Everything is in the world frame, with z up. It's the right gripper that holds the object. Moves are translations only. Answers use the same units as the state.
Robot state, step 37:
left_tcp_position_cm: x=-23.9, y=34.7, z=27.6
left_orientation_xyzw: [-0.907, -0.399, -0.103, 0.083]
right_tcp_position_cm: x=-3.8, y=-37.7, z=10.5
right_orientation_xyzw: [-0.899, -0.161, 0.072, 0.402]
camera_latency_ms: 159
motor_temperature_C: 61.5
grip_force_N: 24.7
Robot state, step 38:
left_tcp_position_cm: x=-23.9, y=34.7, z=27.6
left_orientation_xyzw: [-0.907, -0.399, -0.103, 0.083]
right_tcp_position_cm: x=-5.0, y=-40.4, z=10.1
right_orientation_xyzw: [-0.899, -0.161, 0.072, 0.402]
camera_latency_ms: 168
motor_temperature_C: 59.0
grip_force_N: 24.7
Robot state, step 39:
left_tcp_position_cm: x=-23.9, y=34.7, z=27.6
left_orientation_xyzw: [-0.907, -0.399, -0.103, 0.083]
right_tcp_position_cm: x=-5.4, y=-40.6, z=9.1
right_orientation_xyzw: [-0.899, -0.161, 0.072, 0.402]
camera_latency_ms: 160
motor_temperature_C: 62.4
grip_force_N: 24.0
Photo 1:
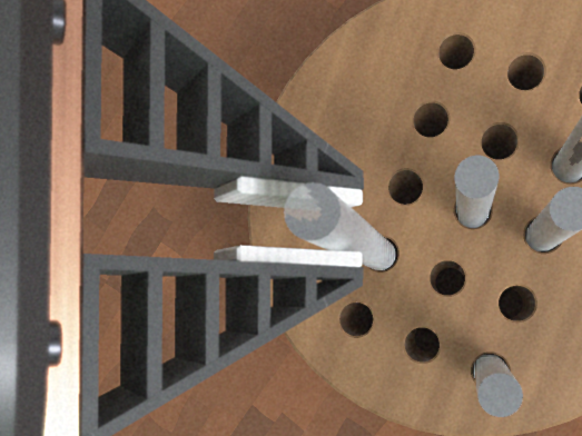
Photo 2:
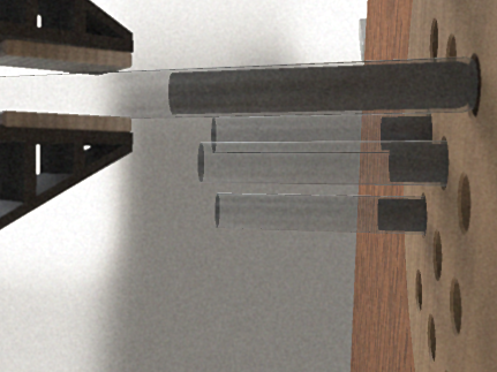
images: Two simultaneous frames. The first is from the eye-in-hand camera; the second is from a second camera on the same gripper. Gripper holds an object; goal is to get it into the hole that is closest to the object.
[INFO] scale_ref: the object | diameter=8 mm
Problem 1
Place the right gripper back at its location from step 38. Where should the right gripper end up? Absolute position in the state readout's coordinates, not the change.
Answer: x=-5.0, y=-40.4, z=10.1
